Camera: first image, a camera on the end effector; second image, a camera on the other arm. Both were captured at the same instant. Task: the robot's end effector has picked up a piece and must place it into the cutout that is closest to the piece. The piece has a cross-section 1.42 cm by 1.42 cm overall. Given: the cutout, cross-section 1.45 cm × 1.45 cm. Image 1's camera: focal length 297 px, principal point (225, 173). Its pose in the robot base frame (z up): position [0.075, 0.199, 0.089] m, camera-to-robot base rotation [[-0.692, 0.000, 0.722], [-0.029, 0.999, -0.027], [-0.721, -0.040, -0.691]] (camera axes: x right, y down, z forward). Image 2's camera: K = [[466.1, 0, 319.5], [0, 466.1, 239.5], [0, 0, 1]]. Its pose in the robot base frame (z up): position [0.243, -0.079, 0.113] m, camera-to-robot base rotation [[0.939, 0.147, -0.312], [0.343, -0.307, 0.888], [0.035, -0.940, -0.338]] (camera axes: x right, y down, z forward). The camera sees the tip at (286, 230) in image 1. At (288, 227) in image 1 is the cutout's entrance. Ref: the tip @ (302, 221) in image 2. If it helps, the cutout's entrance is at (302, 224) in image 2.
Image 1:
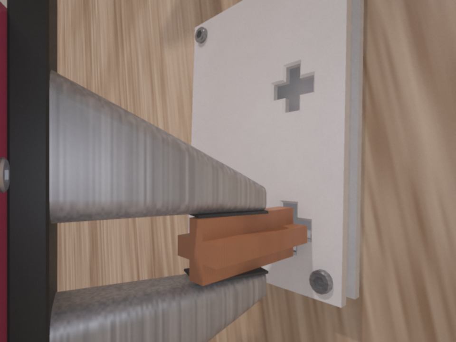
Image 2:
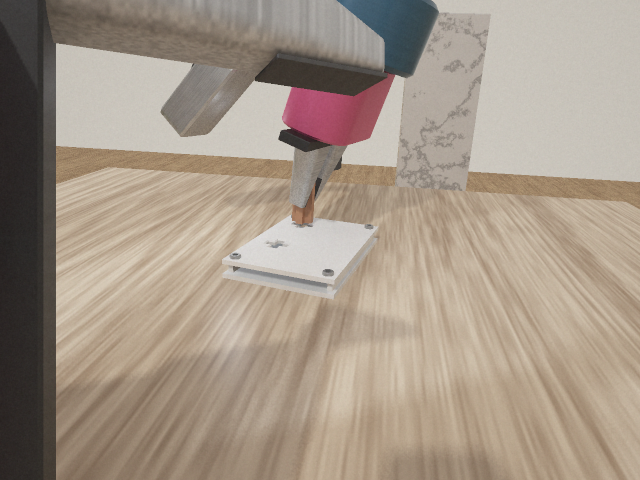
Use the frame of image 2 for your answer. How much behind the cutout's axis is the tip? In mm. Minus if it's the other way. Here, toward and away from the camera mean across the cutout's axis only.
1.0
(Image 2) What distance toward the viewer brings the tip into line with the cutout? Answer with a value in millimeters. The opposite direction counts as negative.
1.0
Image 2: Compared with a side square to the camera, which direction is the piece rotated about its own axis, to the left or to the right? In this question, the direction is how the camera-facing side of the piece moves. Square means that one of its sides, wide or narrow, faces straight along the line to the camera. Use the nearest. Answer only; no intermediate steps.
left
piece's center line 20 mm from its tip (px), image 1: (239, 241)
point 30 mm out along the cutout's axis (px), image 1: (214, 238)
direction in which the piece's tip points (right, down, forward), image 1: [0.73, 0.00, 0.68]
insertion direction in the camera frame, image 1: [0.72, 0.04, 0.69]
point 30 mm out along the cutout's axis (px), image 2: (303, 182)
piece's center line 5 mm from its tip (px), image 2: (302, 214)
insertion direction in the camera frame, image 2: [-0.03, 0.94, 0.34]
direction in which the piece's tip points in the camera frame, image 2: [-0.06, 0.95, 0.31]
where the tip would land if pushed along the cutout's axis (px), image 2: (302, 223)
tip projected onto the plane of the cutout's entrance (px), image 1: (289, 230)
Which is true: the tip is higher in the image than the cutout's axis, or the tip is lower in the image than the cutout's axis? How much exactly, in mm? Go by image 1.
lower, 1.0 mm
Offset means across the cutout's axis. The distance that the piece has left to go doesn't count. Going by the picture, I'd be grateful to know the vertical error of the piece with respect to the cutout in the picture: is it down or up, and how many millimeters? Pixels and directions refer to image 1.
Down, 1.0 mm
